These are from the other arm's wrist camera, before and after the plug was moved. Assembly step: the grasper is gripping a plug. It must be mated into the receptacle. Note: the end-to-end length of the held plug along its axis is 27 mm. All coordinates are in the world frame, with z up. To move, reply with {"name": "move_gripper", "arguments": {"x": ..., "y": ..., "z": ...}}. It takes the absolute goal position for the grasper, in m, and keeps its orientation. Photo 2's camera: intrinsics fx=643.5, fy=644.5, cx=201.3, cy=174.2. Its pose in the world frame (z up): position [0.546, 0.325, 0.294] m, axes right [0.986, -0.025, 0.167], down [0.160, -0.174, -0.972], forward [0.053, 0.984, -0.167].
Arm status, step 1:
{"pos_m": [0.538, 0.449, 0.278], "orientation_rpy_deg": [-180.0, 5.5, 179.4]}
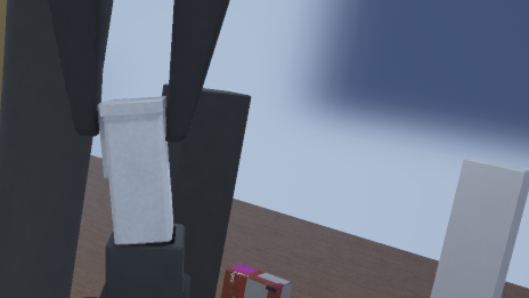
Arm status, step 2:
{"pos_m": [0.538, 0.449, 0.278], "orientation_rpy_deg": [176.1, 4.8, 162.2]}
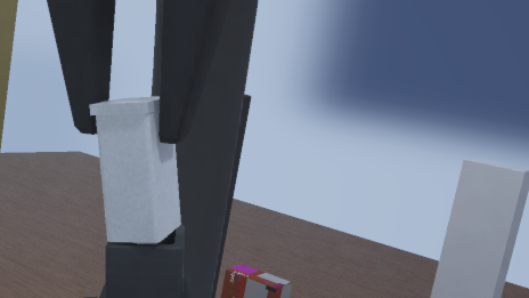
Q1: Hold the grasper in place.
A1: {"name": "move_gripper", "arguments": {"x": 0.538, "y": 0.449, "z": 0.278}}
